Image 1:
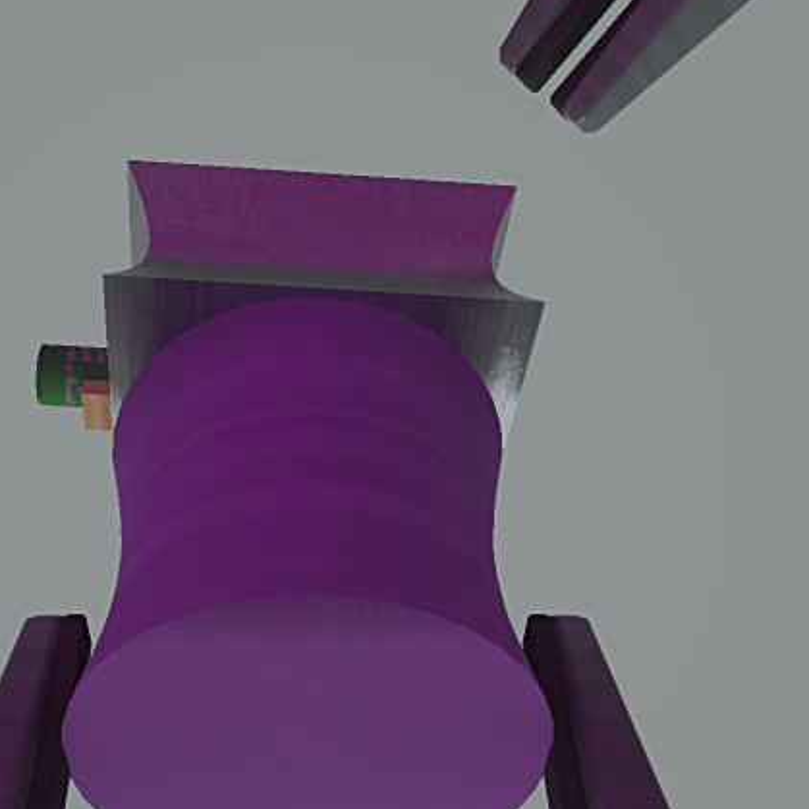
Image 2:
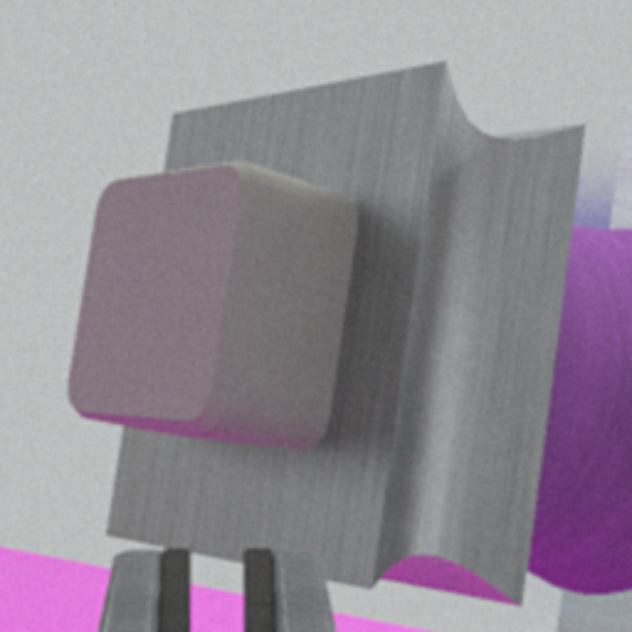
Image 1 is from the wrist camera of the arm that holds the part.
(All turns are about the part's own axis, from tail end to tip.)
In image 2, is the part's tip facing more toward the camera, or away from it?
Toward
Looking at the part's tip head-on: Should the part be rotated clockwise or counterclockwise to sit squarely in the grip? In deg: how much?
4° clockwise
